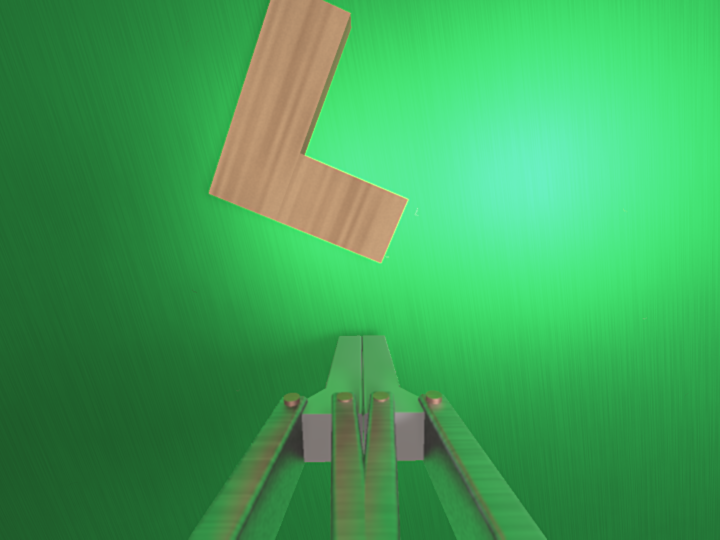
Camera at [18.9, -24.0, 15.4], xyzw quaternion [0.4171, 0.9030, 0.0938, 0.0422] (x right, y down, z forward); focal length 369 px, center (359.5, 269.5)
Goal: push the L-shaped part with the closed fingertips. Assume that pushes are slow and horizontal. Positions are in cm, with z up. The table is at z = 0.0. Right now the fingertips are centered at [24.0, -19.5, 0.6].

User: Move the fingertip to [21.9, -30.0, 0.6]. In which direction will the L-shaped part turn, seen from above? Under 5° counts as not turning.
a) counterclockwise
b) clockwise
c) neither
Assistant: b

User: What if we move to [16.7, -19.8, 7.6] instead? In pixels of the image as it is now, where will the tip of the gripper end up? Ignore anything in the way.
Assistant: [576, 243]

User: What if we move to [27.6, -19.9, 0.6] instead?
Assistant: [302, 404]
